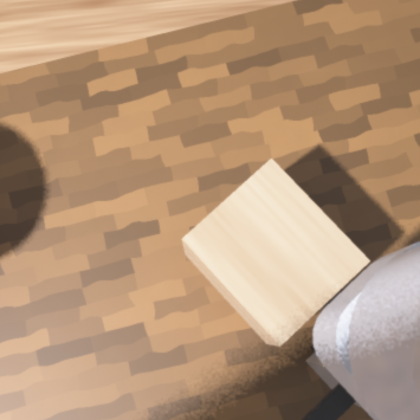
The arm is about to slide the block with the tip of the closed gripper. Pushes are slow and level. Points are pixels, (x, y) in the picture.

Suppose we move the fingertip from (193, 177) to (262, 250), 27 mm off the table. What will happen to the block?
It slides along with almost no turn.
